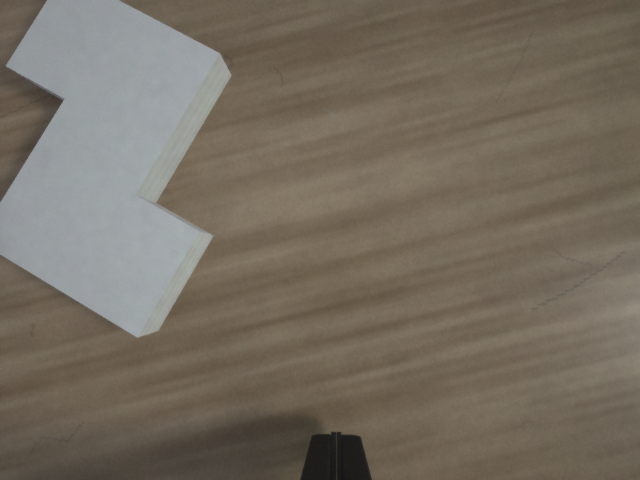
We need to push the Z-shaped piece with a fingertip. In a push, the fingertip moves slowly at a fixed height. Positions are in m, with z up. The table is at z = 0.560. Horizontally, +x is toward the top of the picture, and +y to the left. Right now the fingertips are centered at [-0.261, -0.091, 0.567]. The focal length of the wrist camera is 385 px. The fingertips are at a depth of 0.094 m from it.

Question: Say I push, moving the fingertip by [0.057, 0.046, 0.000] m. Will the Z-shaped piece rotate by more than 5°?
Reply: No

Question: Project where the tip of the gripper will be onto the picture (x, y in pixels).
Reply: [161, 218]

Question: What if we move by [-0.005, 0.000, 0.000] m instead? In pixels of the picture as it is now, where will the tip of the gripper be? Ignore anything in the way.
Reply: [336, 468]
